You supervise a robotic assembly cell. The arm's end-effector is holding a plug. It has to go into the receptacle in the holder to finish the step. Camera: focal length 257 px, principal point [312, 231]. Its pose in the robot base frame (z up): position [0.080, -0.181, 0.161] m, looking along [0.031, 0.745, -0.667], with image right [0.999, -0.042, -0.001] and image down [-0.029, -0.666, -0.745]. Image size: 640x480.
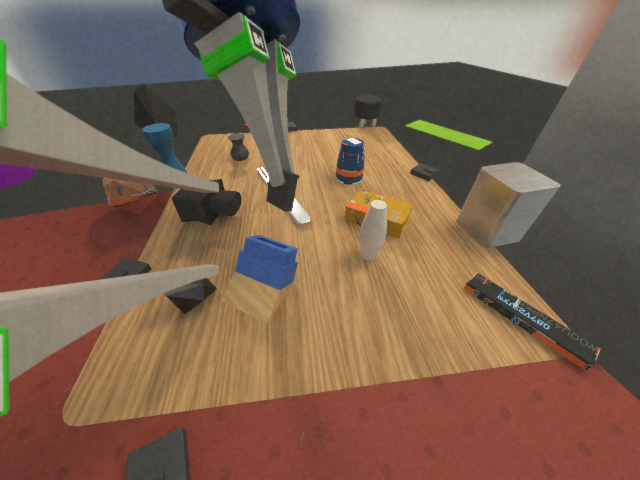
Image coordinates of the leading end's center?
[278, 206]

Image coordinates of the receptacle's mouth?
[272, 242]

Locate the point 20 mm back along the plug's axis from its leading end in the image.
[282, 178]

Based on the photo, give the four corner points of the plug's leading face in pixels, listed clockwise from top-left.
[265, 201], [273, 200], [292, 211], [284, 211]

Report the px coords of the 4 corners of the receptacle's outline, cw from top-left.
[255, 238], [261, 237], [288, 247], [284, 248]

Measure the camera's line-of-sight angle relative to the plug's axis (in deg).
74 deg

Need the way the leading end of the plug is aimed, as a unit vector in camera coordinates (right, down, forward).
[-0.19, 0.92, 0.35]

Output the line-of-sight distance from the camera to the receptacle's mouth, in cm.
19.2 cm

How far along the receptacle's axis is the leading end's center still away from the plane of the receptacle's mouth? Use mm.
27.8 mm

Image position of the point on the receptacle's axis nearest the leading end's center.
[280, 206]

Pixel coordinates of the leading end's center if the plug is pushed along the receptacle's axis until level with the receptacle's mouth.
[270, 243]

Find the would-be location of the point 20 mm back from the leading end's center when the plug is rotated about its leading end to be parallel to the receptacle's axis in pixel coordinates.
[284, 178]

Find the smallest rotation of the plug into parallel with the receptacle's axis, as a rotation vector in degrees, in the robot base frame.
[-9, 4, 0]

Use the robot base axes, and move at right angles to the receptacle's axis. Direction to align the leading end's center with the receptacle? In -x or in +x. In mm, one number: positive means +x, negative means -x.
0.9

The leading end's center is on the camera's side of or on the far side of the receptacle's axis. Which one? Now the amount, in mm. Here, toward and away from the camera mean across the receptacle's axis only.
Can't tell exactly from this view: probably between 8.0 mm to the camera's side and 4.0 mm to the far side. I'd look again from closer, or from another side.

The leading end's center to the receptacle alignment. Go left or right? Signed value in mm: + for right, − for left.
1.1

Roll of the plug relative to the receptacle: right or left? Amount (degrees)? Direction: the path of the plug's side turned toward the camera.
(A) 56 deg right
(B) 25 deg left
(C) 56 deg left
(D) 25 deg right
B

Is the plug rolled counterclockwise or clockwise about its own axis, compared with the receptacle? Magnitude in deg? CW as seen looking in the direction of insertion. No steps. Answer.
clockwise, 25 deg

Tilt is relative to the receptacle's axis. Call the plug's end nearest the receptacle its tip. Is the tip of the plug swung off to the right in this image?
Yes.

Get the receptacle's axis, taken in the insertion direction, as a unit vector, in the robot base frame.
[-0.26, -0.49, -0.83]

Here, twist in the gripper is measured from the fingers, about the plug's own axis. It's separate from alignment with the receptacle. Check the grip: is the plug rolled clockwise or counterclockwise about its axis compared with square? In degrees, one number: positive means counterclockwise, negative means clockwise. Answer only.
-25

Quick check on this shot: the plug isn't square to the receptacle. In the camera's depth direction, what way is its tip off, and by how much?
Away from the camera, 9°

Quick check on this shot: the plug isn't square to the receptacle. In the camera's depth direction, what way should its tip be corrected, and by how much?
Toward the camera, 9°

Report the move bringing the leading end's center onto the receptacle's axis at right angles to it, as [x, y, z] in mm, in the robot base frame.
[0.9, 1.3, -1.1]
